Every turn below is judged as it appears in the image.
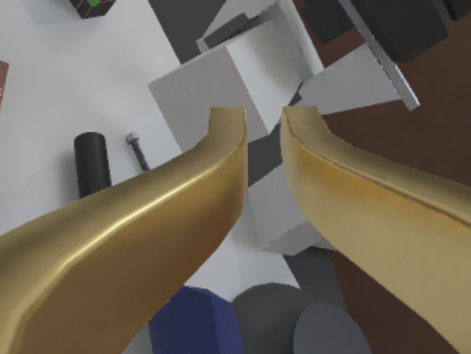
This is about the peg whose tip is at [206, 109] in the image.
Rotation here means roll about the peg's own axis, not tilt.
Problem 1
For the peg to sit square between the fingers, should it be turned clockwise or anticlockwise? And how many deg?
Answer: 9° anticlockwise

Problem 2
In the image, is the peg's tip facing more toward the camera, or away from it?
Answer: Toward
